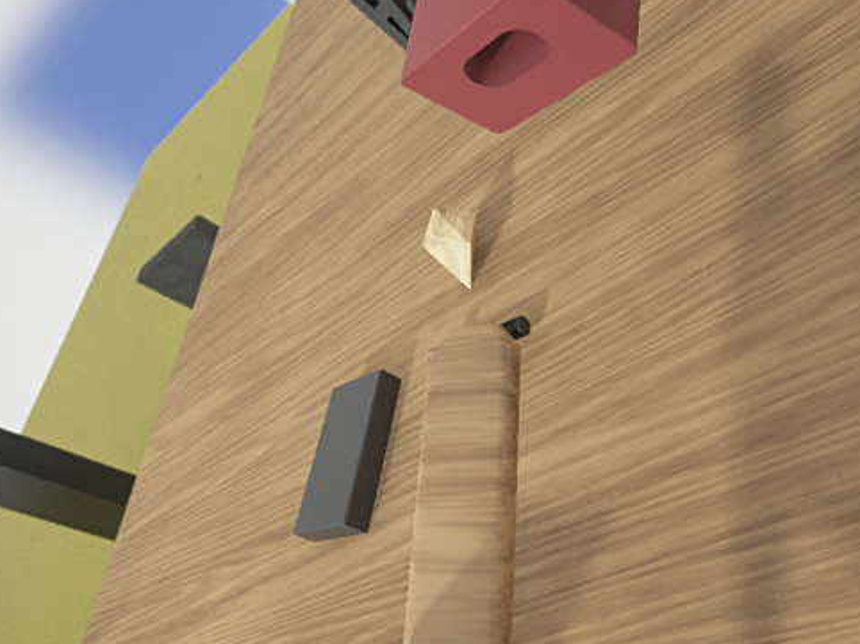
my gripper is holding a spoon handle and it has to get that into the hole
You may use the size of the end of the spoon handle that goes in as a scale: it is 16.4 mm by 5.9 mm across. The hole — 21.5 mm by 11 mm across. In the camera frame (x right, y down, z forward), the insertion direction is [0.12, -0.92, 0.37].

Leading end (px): (476, 329)
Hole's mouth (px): (505, 60)
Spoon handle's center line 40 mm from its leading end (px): (461, 577)
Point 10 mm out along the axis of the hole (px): (499, 103)
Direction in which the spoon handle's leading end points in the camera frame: [0.04, -0.88, 0.47]
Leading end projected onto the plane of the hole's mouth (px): (513, 65)

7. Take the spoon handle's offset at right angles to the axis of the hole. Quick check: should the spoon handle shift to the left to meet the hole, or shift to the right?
It should shift to the left.

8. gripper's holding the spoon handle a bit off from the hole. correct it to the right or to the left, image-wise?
to the left

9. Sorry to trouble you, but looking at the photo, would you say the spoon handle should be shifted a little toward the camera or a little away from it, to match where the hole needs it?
toward

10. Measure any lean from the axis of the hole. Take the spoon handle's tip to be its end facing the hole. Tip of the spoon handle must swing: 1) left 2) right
2

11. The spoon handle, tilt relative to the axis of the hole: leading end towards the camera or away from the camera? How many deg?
Away, 7 degrees

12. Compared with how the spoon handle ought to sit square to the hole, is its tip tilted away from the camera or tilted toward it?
Away from the camera

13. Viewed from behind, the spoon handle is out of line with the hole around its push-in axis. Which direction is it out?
Clockwise
